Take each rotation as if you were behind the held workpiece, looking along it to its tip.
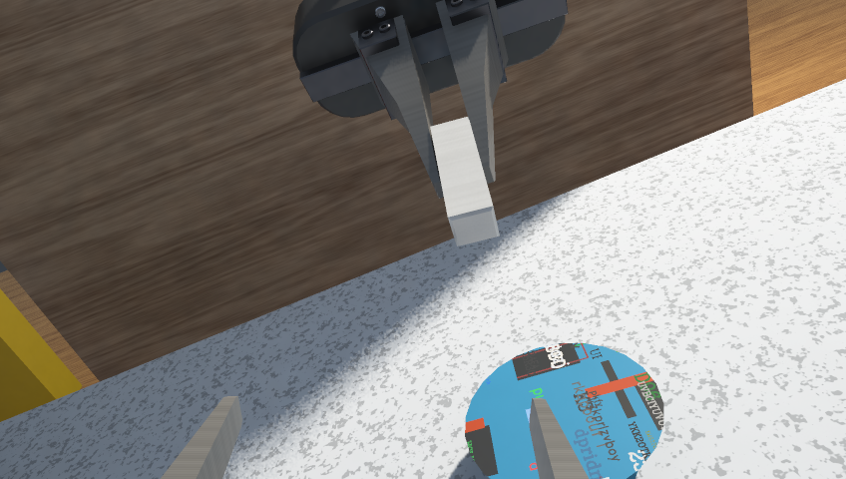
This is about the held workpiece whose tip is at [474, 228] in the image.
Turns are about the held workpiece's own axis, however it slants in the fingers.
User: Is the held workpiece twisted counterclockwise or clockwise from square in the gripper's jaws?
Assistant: counterclockwise
